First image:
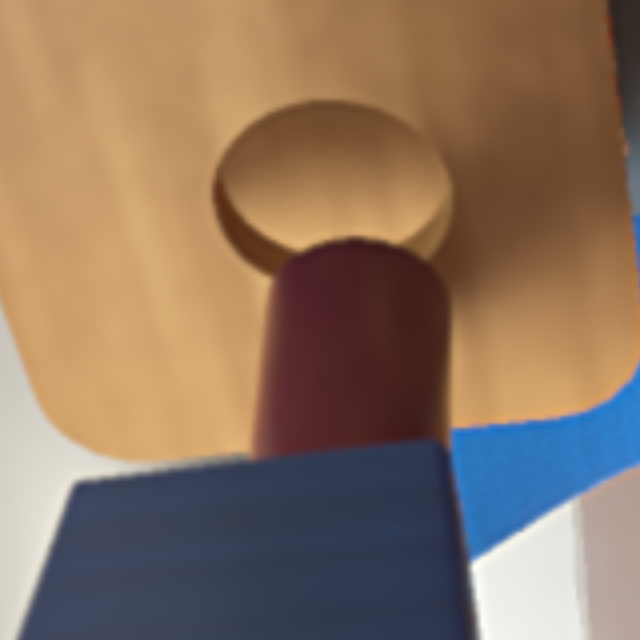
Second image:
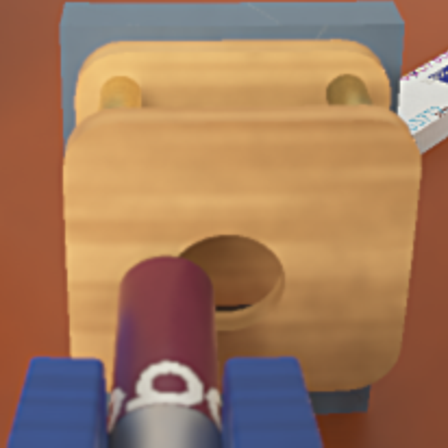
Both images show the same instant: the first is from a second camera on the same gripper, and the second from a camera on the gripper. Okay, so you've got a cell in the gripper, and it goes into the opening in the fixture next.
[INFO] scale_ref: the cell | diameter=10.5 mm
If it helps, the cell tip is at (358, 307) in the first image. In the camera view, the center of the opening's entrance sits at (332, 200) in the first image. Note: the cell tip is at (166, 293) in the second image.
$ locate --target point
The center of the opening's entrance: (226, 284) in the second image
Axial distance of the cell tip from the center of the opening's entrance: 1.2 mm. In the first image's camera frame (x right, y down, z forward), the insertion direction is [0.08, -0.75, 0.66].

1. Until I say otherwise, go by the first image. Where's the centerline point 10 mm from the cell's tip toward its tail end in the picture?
(352, 424)
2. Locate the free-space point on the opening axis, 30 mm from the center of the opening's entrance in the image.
(301, 592)
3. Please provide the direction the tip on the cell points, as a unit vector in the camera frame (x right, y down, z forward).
[0.08, -0.75, 0.66]
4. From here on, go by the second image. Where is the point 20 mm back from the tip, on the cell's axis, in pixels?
(165, 409)
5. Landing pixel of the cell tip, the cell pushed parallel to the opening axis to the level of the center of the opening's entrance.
(166, 286)
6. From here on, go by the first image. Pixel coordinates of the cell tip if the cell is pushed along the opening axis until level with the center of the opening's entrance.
(359, 293)
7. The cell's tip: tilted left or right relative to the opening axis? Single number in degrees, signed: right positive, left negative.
0
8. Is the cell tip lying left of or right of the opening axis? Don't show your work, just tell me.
Right
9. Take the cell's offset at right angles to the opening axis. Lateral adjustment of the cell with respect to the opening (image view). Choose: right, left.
Left
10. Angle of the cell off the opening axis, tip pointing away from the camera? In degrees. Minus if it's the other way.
0
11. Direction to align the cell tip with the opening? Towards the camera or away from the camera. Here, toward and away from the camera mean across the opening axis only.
Towards
